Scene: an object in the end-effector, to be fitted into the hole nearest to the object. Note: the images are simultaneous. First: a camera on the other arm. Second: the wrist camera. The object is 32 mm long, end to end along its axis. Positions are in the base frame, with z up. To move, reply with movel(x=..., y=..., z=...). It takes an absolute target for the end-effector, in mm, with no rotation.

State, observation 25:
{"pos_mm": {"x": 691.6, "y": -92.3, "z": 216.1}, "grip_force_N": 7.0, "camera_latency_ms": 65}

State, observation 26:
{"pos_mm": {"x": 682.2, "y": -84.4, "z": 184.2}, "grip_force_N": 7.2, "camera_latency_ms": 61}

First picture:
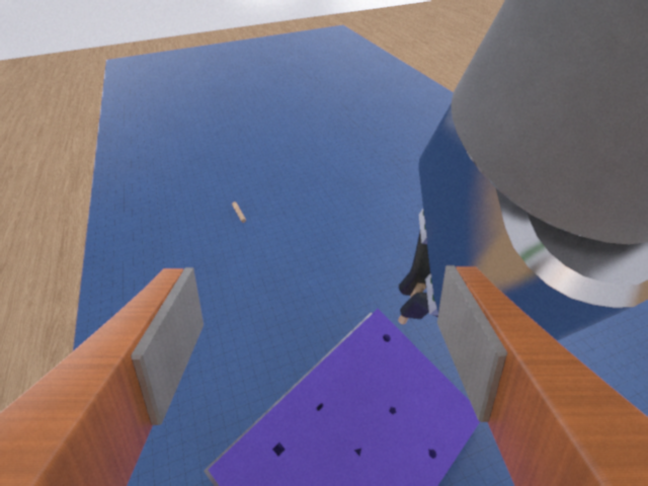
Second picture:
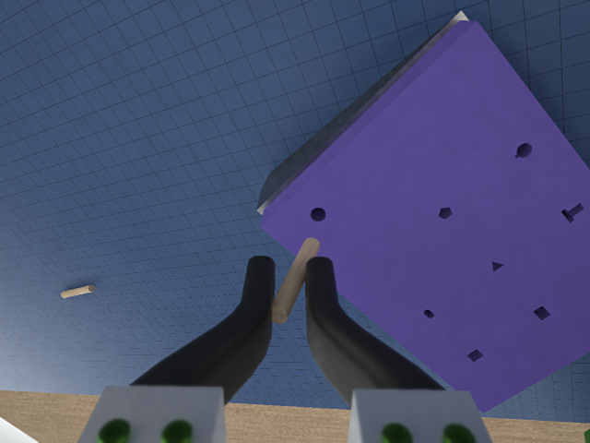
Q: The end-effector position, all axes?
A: {"x": 682.2, "y": -84.4, "z": 184.2}

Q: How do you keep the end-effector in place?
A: movel(x=682.2, y=-84.4, z=184.2)

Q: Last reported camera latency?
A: 61 ms

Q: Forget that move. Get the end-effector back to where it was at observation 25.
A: movel(x=691.6, y=-92.3, z=216.1)
